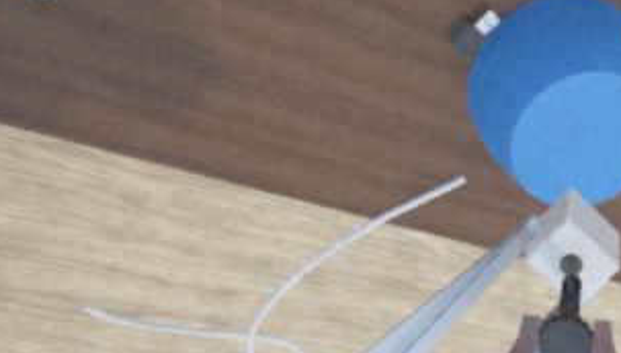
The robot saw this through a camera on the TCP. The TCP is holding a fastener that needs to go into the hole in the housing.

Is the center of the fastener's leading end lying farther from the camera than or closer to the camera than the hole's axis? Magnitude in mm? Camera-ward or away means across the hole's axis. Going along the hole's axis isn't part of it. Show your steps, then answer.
Leading end at [572, 282], hole at [571, 265]
Gap along the axis ≈ 3.2 mm
Pushed straight in, it lands at [572, 278]
Its miss has a component of 13.1 px farther from the camera
Scale that way ≈ 3.14 px/mm
Offset = 13.1 / 3.14 = 4.2 mm
So: 4.2 mm farther
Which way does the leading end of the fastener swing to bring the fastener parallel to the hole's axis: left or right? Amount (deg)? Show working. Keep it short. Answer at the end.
Leading end at [572, 282]
30 mm back along its center line: [567, 329]
If it were straight, that would be at [567, 329]
The difference has a component of 0.0 px left
At about 3.82 px/mm, that's 0.0 / 3.82 = 0.0 mm
Its rear end leans asin(0.0 / 30) = 0° that way
So: 0°
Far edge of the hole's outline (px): [570, 276]
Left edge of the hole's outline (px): [559, 263]
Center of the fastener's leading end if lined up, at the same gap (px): [570, 269]
